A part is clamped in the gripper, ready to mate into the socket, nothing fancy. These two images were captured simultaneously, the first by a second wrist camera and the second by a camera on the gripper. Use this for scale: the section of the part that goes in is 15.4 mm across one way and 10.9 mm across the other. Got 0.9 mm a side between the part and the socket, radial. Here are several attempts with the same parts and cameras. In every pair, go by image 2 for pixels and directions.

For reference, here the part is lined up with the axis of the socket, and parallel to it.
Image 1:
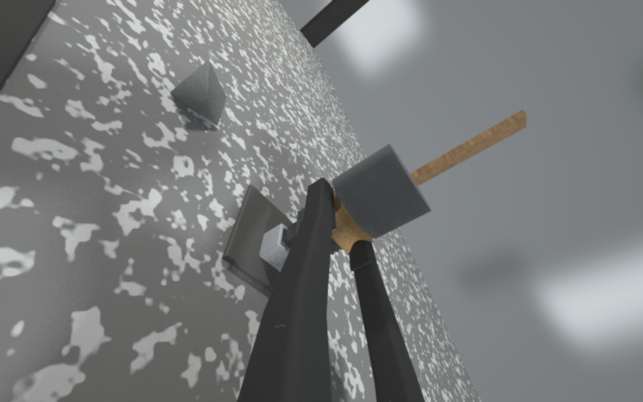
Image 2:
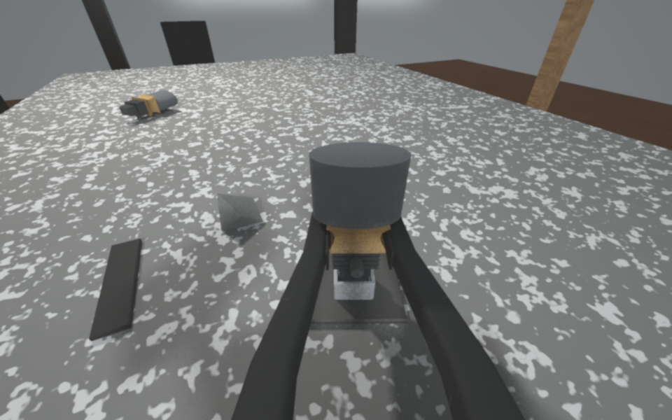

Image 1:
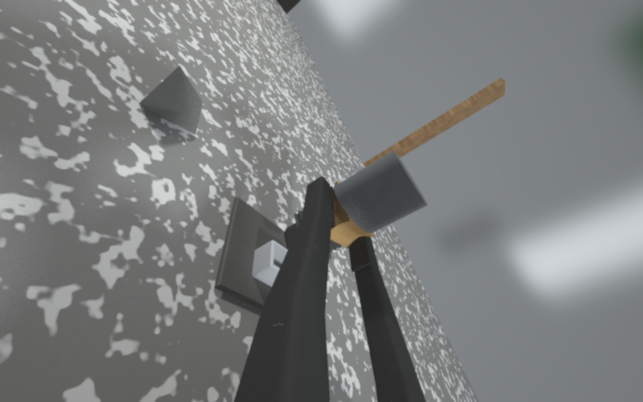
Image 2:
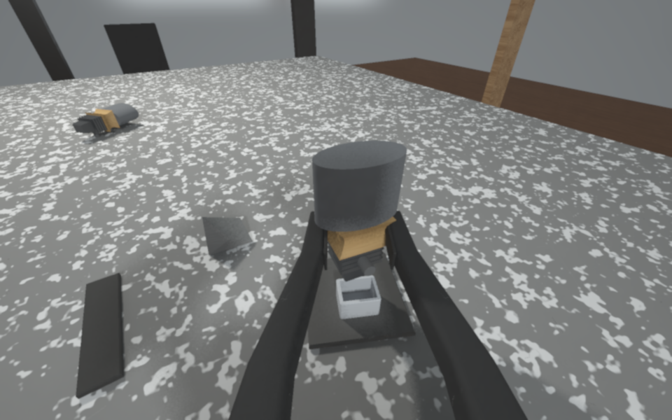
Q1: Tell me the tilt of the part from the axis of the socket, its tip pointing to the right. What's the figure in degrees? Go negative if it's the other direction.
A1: -1
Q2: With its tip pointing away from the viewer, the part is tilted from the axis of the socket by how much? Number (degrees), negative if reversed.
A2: 0
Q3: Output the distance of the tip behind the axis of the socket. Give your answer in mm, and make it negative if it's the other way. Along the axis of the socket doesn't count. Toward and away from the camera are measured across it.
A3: 5.9
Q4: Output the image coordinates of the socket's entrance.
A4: (357, 289)
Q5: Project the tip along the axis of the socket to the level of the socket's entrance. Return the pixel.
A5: (353, 279)

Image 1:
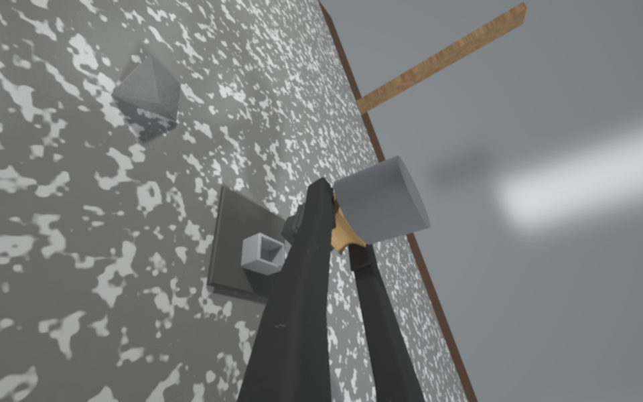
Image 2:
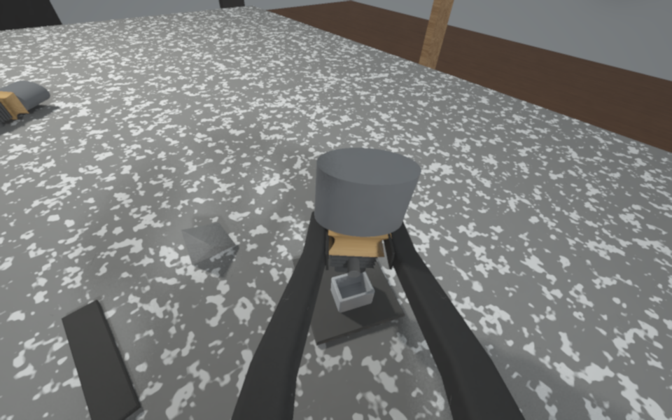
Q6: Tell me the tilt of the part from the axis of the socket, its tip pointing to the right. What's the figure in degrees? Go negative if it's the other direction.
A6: -2
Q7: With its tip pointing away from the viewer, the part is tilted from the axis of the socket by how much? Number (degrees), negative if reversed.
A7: 1
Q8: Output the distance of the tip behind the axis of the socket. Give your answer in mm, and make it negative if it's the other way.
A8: 2.3
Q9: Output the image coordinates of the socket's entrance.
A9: (352, 284)
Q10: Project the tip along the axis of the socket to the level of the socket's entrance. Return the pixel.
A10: (346, 280)
